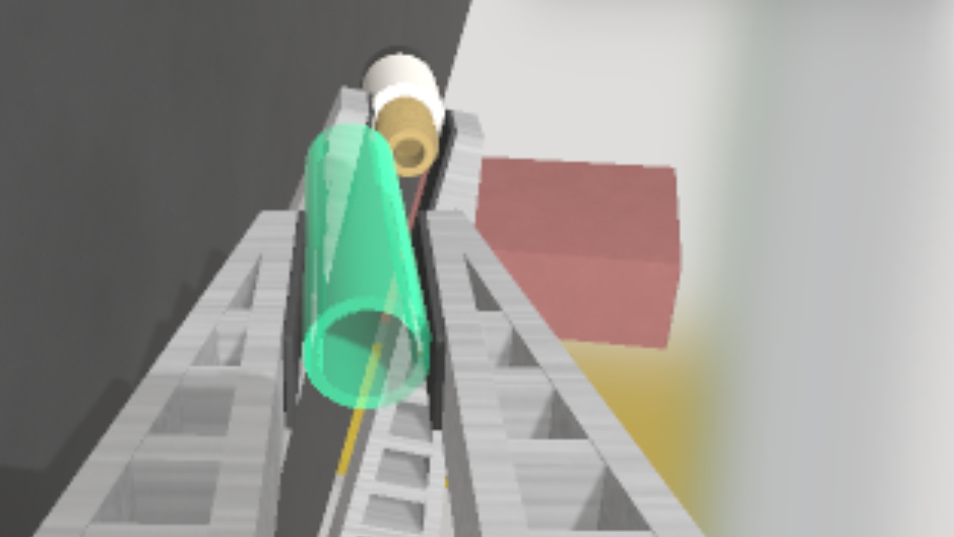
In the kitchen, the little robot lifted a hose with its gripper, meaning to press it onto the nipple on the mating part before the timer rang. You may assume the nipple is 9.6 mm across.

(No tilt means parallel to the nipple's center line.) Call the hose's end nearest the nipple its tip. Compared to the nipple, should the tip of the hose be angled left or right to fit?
Right.

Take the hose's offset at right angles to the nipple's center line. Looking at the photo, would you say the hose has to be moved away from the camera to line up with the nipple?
Yes

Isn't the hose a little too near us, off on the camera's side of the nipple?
Yes

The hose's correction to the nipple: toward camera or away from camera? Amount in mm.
Away from camera, 1 mm.

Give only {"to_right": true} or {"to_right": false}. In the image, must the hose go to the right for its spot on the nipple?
{"to_right": true}

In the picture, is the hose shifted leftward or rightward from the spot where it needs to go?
It's shifted leftward.

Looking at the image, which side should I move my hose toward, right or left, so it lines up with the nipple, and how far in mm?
Right, 9 mm
